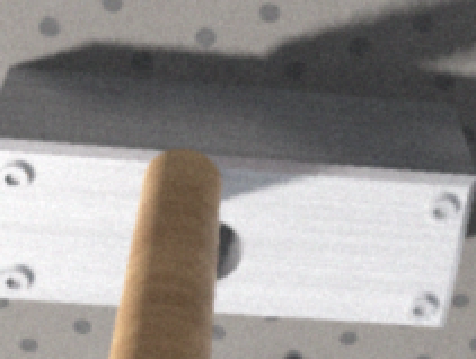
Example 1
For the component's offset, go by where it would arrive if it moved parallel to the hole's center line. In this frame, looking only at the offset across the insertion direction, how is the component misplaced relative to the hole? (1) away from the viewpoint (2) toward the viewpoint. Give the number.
2
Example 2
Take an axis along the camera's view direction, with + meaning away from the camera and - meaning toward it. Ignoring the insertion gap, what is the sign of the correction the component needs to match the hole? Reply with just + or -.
+
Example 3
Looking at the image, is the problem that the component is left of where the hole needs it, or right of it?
It's left of it.
